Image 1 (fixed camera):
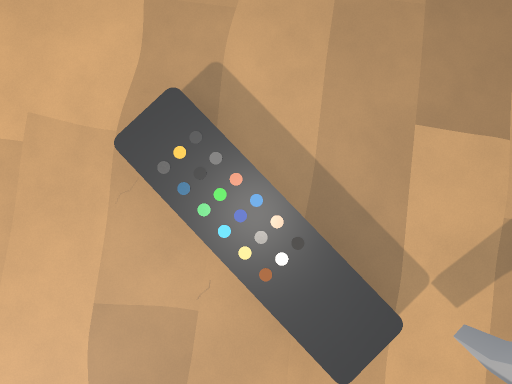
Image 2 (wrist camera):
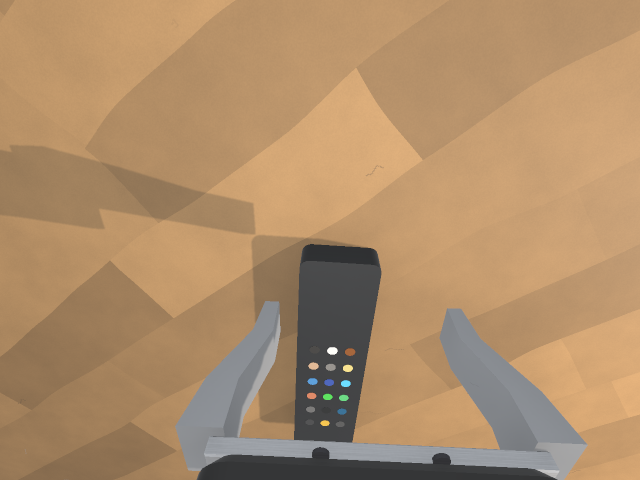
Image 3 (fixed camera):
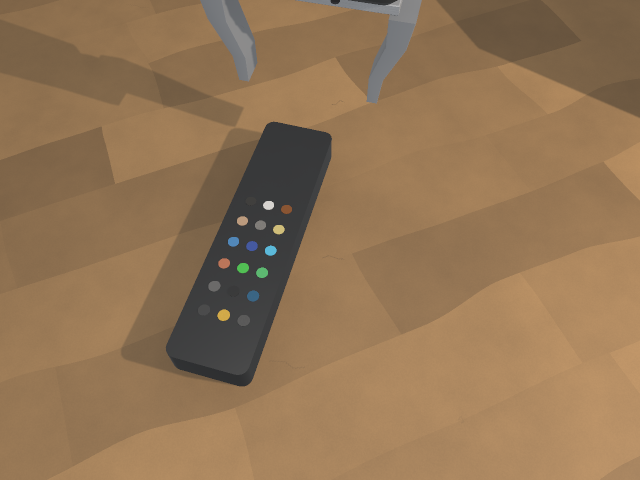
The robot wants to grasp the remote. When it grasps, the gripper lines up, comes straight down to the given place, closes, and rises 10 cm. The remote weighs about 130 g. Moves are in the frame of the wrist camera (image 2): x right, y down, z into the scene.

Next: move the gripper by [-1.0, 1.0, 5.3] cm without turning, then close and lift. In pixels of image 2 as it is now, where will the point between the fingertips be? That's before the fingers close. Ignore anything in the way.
[335, 316]

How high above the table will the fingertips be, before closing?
2.3 cm

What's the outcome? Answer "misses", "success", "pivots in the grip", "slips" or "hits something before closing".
misses

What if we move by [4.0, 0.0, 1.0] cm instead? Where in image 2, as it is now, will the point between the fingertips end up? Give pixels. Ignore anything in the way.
[439, 315]

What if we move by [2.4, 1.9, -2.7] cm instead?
[430, 384]
